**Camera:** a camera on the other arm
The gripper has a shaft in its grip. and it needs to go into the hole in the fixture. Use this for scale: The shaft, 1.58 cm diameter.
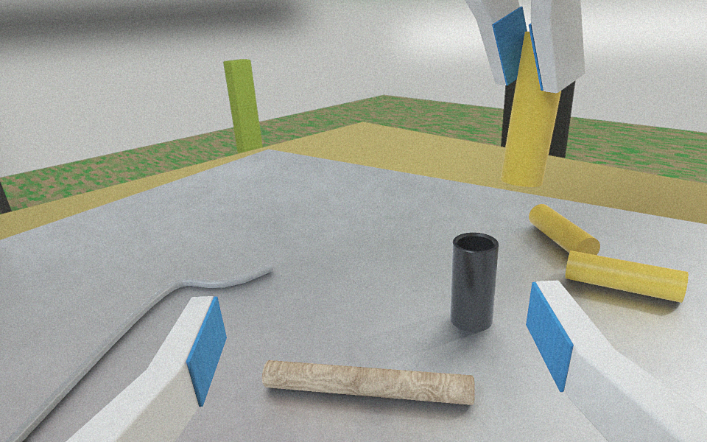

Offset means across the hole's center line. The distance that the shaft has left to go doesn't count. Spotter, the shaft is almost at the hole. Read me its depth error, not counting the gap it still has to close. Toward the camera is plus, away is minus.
+14.8 mm
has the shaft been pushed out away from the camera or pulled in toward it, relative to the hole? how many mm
pulled in toward the camera, 14.8 mm
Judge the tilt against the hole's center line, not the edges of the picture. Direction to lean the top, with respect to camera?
Toward the camera.
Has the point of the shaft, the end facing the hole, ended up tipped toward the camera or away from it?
Toward the camera
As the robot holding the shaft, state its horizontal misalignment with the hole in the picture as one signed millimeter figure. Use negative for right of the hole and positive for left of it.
-16.5 mm
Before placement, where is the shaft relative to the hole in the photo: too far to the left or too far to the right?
It's too far to the right.
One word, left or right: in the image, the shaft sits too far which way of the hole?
right
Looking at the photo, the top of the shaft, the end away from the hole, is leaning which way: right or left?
right
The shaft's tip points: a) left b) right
a
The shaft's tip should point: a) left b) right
b
